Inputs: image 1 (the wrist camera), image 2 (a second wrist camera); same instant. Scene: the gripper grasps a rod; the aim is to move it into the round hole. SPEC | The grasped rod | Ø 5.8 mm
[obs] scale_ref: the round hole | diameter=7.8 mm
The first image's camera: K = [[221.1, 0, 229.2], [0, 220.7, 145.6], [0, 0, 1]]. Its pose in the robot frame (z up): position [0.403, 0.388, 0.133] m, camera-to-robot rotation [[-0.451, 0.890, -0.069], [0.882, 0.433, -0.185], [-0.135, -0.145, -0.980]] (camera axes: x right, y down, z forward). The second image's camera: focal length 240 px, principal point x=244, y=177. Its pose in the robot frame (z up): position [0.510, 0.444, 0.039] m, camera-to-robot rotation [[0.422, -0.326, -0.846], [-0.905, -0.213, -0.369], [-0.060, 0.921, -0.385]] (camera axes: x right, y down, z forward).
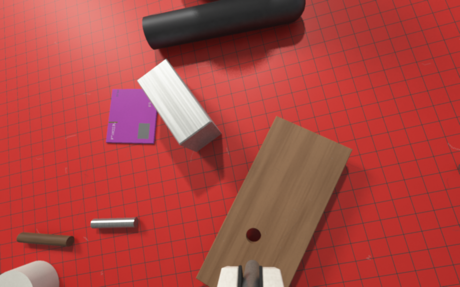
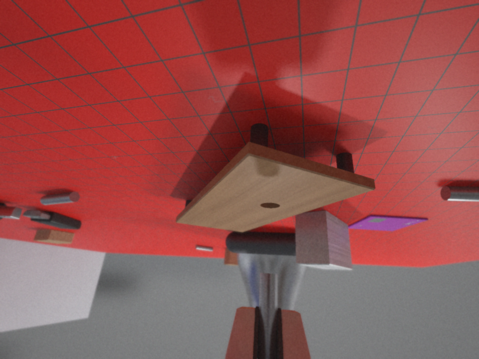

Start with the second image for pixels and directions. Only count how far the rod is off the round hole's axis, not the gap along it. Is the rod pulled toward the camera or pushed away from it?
pulled
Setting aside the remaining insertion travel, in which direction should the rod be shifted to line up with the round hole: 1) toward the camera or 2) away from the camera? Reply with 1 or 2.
2
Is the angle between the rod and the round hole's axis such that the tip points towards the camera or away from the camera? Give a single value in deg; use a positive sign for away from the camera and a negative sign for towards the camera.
0
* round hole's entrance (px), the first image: x=253, y=235
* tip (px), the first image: x=252, y=267
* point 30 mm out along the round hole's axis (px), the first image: x=251, y=255
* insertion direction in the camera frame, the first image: [0.13, 0.14, 0.98]
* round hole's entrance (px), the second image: x=270, y=205
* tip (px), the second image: x=268, y=273
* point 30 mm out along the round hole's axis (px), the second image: x=268, y=289
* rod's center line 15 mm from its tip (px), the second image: x=267, y=326
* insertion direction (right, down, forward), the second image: [0.06, -0.92, 0.38]
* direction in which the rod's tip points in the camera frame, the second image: [0.06, -0.92, 0.39]
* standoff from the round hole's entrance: 25.0 mm
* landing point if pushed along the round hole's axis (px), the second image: x=270, y=200
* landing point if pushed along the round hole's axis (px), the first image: x=254, y=248
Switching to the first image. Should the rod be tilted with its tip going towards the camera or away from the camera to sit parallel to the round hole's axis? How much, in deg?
0°
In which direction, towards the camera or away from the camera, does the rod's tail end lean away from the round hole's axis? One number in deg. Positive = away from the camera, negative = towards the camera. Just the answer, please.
0
